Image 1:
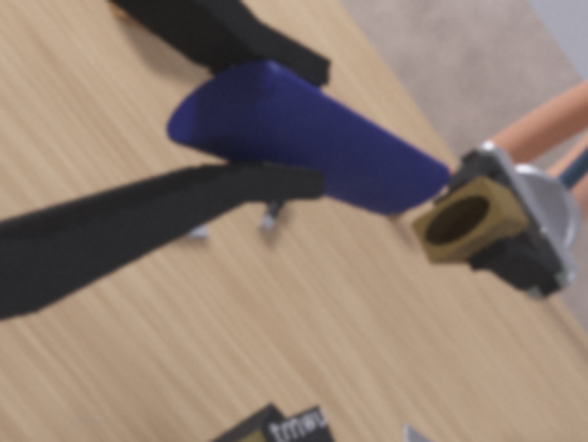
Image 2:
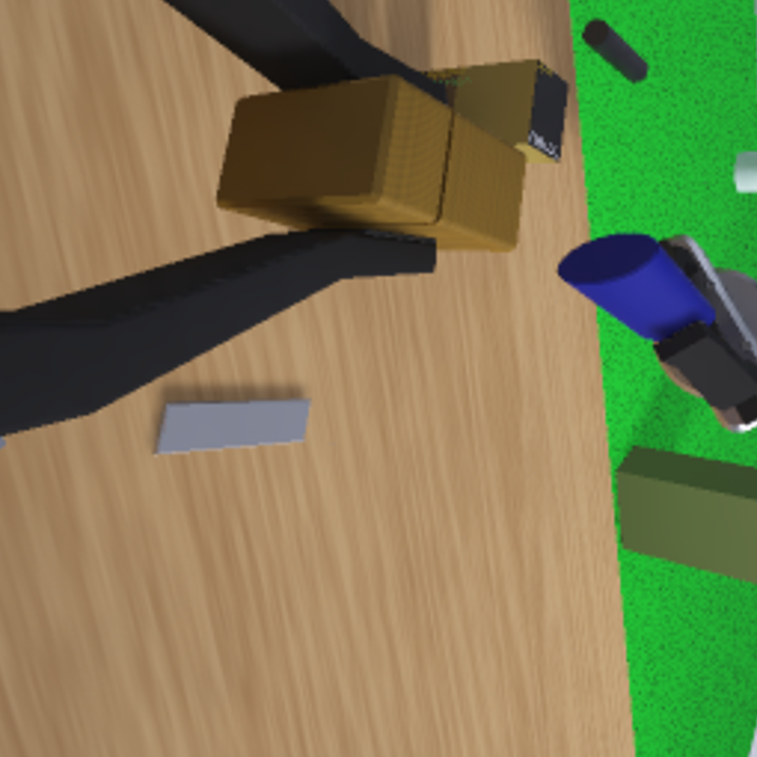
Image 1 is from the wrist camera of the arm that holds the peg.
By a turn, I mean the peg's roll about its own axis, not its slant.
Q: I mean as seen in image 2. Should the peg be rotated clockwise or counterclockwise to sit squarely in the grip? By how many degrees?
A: 18° counterclockwise
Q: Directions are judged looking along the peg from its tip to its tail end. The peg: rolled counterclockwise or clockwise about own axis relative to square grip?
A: clockwise
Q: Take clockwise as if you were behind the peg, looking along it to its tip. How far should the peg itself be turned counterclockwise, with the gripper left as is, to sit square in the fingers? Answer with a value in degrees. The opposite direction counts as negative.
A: -18
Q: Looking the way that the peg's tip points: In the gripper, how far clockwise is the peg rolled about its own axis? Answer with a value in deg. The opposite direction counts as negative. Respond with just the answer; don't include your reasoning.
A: -18
